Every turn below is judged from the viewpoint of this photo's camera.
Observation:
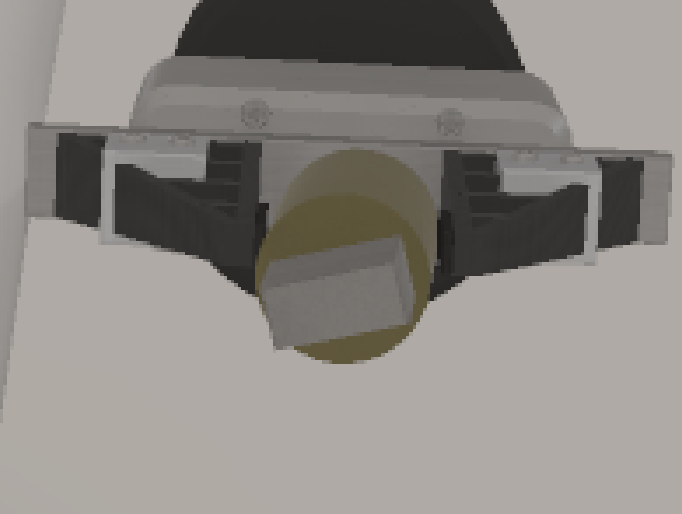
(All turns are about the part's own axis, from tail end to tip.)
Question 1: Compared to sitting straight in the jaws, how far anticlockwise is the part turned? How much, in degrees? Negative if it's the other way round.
15
